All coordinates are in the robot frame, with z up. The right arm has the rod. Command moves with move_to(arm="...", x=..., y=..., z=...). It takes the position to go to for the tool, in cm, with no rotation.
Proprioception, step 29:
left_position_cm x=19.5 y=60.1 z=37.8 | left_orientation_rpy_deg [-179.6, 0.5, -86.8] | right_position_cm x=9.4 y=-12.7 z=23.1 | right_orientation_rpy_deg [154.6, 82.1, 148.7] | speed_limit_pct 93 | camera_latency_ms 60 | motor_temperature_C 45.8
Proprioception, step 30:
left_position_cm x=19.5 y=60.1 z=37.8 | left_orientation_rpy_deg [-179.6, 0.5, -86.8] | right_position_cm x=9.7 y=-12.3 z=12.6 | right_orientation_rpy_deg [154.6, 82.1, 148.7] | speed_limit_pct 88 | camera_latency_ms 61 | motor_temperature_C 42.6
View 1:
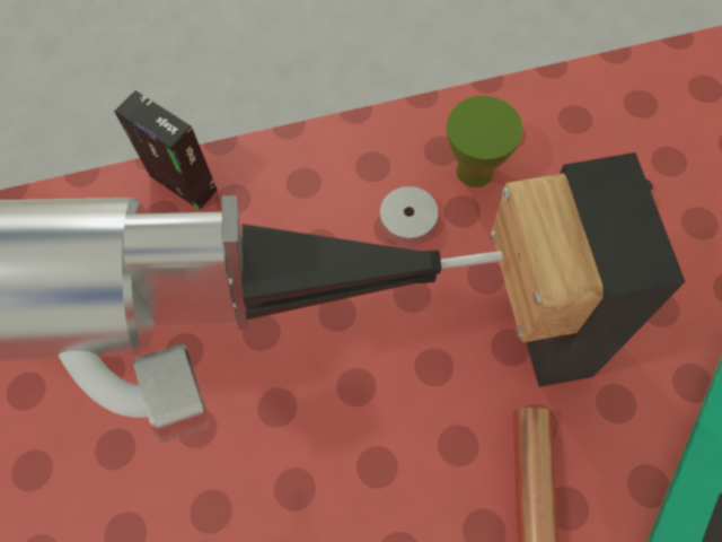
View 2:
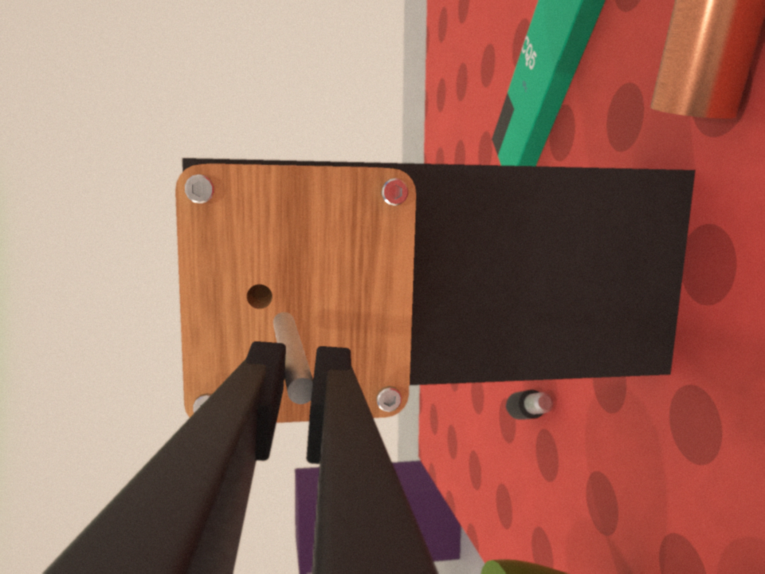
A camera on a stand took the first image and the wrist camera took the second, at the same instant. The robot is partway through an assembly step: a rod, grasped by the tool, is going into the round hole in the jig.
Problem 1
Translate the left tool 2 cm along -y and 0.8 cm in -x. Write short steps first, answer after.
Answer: Now at x=19.5 y=60.1 z=37.8
Move by x=-0.8 y=-2.0 z=0.0
x: 19.5 - 0.8 = 18.7
y: 60.1 - 2.0 = 58.1
z: 37.8 + 0.0 = 37.8
=> move_to(arm="left", x=18.7, y=58.1, z=37.8)
